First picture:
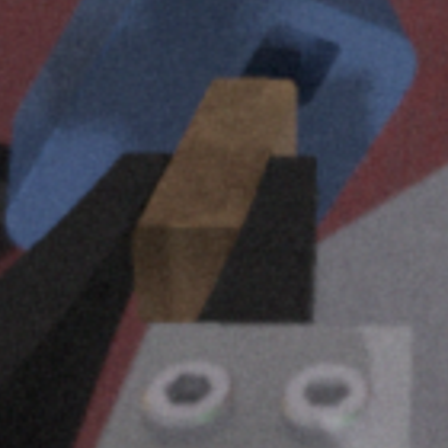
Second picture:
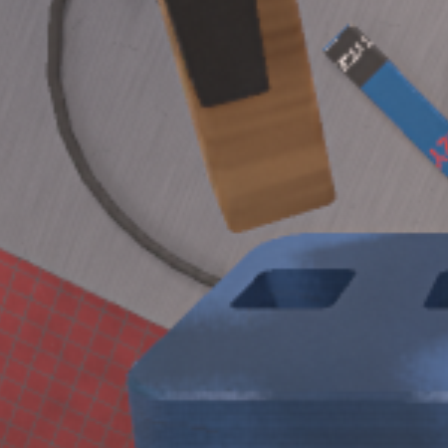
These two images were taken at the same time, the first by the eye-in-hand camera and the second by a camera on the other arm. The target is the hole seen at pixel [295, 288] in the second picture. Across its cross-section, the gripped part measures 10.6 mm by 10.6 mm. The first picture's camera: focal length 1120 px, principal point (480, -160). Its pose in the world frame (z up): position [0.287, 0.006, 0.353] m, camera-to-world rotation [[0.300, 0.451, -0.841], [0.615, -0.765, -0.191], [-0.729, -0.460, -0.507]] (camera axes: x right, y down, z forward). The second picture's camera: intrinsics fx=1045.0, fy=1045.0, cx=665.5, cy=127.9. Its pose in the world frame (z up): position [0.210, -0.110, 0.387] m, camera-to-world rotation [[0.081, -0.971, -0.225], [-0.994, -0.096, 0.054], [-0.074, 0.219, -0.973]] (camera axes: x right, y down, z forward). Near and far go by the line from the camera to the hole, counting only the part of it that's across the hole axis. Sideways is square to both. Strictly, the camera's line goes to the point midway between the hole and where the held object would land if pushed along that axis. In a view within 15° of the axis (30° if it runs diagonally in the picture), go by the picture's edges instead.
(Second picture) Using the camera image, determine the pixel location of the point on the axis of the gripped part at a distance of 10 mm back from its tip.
(253, 108)
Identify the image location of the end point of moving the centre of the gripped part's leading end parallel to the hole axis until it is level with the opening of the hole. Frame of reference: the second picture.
(284, 315)
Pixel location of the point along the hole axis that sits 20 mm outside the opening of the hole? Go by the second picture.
(280, 115)
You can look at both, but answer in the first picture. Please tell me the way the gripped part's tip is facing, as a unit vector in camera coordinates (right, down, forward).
[-0.01, -0.23, 0.97]
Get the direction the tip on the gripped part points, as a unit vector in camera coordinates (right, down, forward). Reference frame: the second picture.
[-0.03, 0.81, 0.58]
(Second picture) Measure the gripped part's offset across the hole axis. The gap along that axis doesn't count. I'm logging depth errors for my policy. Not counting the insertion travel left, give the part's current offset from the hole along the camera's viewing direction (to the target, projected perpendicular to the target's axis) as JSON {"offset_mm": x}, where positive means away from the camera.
{"offset_mm": -7.3}
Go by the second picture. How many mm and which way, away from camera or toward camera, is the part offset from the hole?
7.3 mm toward the camera.
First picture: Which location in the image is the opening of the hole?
(289, 65)
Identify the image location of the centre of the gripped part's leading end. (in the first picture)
(253, 118)
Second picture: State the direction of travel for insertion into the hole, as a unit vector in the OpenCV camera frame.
[-0.01, 0.97, 0.25]
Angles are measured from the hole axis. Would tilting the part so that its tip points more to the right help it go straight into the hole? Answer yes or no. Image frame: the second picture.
no
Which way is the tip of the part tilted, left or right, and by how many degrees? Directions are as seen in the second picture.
Right, 6 degrees
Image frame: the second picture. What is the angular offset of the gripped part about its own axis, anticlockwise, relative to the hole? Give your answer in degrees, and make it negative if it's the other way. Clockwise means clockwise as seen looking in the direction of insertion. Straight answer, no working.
31
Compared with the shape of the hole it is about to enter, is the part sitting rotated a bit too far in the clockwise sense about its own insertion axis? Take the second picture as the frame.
No
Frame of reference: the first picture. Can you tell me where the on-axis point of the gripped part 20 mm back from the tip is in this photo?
(218, 205)
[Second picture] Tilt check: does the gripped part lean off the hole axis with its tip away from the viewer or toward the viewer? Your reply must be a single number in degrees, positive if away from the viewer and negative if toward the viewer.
20
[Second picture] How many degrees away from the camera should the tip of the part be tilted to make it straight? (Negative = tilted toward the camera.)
-20°
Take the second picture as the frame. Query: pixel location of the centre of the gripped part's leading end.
(272, 188)
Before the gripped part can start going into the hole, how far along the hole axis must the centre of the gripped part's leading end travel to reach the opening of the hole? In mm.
14.1 mm
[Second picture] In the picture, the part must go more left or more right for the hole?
More right
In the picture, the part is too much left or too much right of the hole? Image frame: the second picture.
Too much left
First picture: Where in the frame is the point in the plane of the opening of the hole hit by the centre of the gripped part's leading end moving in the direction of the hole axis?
(238, 56)
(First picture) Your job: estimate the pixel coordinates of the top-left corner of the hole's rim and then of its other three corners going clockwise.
(274, 19), (344, 46), (304, 110), (233, 86)
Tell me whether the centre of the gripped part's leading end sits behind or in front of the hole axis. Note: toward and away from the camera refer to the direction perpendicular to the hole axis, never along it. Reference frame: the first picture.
in front
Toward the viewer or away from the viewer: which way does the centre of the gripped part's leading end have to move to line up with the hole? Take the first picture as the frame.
away
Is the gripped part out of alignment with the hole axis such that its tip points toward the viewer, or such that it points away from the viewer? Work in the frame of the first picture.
away
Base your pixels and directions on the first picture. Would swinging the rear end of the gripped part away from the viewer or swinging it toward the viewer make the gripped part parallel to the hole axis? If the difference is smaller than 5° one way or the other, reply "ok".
away
